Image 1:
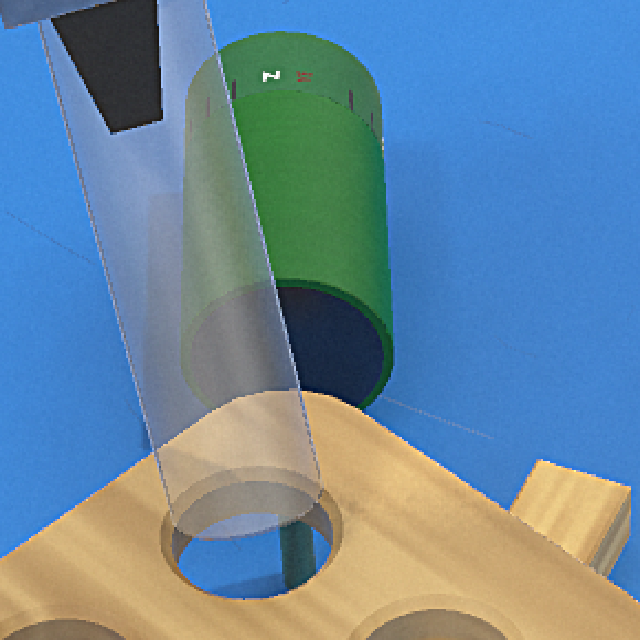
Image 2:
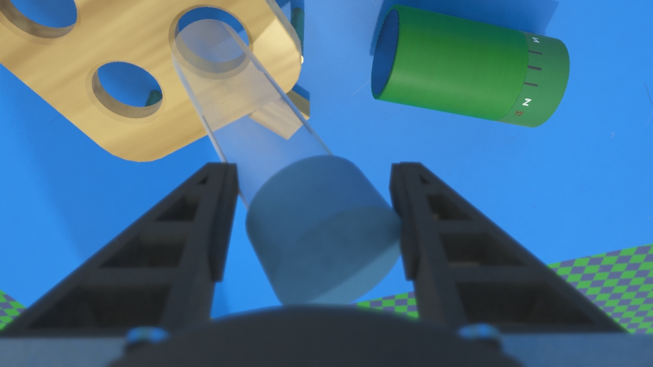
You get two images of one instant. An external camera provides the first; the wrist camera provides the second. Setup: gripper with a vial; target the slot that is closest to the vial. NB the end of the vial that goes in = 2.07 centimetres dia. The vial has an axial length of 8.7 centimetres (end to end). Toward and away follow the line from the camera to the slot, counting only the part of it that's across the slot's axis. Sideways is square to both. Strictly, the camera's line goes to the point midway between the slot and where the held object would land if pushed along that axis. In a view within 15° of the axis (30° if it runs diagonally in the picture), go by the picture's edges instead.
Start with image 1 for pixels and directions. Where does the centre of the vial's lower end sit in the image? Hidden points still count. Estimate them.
[249, 509]
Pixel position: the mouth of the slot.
[251, 531]
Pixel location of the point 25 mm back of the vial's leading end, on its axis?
[205, 335]
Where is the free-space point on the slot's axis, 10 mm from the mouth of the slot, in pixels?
[246, 480]
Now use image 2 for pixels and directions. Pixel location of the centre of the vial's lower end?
[207, 53]
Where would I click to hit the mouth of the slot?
[211, 44]
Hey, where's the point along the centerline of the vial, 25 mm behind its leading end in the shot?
[233, 93]
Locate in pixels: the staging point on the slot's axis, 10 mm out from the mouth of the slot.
[206, 62]
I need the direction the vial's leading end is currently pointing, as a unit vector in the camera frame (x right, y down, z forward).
[-0.43, -0.59, 0.69]
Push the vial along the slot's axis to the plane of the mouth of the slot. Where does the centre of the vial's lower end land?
[209, 44]
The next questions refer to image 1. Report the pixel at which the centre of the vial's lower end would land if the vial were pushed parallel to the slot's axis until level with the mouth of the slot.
[252, 534]
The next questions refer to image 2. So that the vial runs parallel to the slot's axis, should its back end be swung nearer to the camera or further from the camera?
Further
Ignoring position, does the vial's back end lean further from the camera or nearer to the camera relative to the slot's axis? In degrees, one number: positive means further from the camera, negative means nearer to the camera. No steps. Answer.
-14
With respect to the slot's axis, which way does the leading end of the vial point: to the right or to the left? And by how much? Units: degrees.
21° left
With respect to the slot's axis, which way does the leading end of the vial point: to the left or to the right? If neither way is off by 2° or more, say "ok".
Left
